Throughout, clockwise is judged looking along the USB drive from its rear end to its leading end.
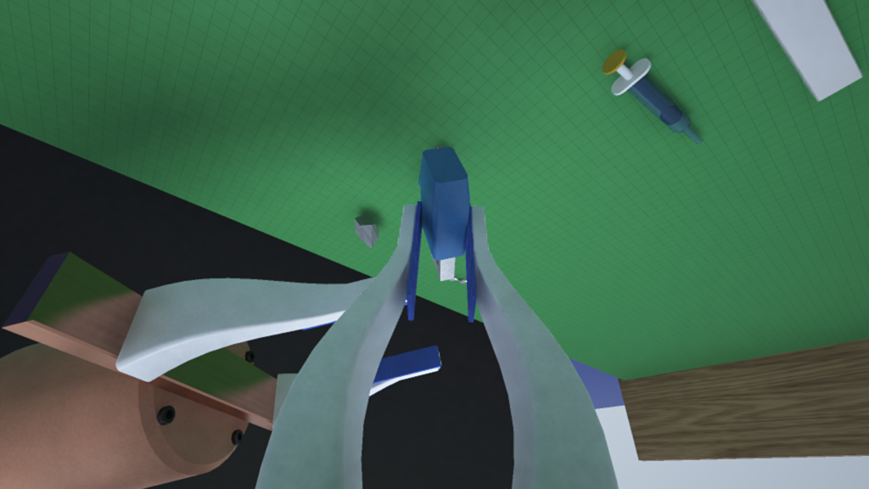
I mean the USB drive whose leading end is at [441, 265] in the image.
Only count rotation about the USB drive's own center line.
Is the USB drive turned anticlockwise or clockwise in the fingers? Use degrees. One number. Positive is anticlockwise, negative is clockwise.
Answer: 17
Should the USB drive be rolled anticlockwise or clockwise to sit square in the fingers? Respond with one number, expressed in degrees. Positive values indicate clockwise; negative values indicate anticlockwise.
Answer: 17
